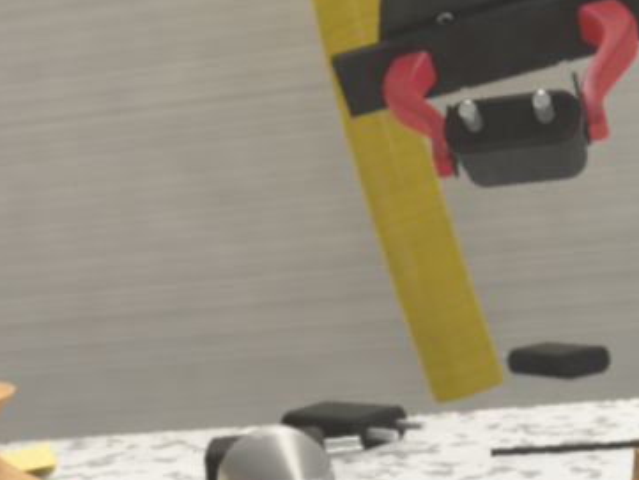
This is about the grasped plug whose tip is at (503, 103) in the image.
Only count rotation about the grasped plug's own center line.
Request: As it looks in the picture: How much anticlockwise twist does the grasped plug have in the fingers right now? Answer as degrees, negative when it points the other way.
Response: -8
